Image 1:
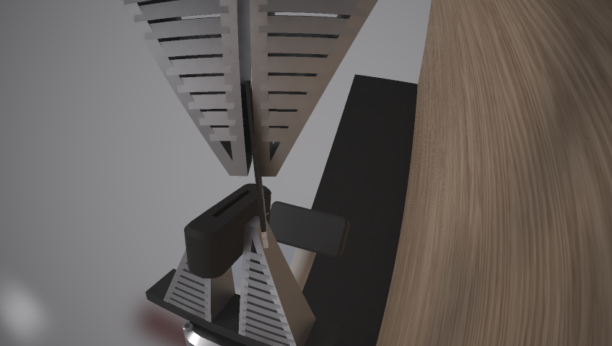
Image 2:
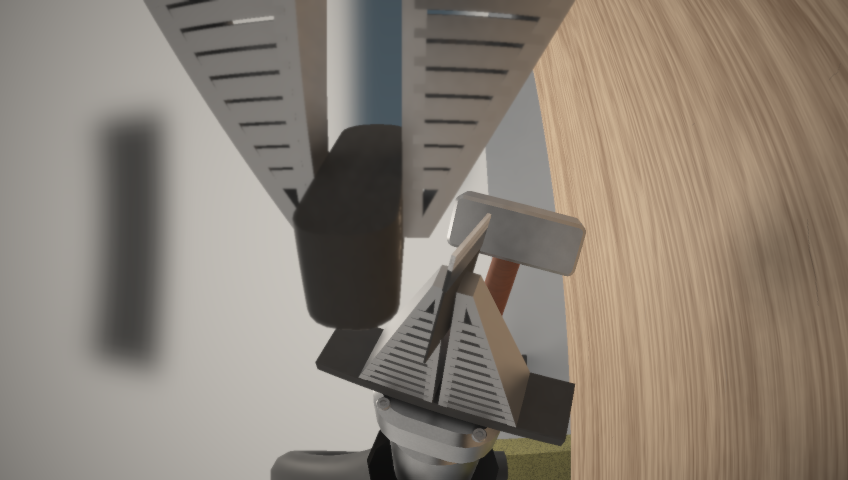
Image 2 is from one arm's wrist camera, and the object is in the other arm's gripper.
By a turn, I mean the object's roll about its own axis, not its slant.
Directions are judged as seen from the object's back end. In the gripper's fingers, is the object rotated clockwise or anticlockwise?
anticlockwise
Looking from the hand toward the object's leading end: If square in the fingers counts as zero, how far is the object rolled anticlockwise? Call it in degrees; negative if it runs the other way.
7.0
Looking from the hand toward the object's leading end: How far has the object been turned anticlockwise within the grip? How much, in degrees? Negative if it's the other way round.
7.0
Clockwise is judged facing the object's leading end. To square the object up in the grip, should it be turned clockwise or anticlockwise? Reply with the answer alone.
anticlockwise
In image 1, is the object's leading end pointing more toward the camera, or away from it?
away
